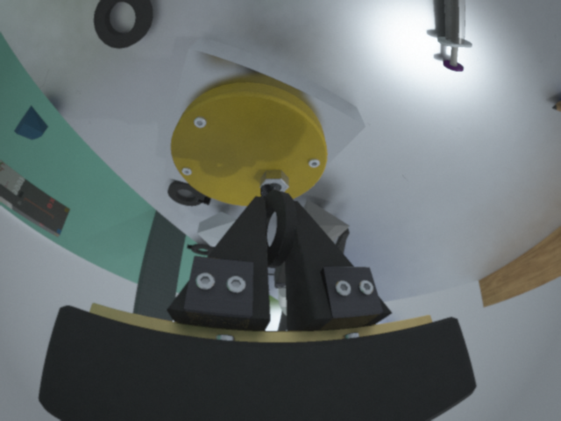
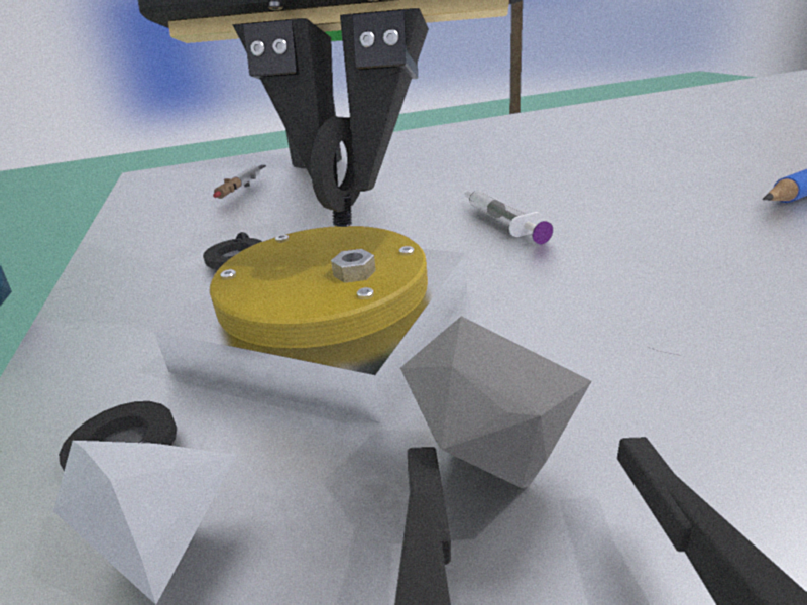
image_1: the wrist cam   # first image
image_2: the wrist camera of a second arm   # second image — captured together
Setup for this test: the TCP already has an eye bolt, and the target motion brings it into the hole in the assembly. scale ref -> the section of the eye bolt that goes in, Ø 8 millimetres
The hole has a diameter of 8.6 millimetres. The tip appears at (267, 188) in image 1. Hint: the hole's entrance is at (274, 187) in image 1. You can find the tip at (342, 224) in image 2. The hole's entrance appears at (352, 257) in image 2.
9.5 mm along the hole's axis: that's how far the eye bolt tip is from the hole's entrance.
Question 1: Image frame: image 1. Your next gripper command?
Swing the eye bolt's rear end 6 deg to the left and 2 deg further from the camera, pivoting on its tip. Move the eye bolt 3 mm to the right and 12 mm further from the camera. Then slide it straight in.
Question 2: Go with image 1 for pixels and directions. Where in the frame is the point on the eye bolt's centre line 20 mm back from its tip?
(271, 222)
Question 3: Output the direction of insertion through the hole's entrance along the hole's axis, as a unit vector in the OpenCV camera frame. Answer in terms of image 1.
[0.01, -0.85, 0.52]
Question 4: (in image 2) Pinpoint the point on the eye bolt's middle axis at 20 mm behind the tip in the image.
(340, 174)
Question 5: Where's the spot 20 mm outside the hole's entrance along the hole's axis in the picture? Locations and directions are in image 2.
(345, 208)
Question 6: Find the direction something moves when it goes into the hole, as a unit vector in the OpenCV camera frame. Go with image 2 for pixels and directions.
[0.08, 0.87, 0.49]
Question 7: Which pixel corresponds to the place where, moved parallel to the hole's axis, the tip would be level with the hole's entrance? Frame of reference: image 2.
(345, 246)
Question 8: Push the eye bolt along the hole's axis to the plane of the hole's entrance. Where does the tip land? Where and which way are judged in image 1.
(268, 173)
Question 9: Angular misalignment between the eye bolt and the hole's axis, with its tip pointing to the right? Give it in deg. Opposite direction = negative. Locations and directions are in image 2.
-6
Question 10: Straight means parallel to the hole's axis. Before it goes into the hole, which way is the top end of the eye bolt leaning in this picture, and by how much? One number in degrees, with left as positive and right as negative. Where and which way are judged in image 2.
-6°
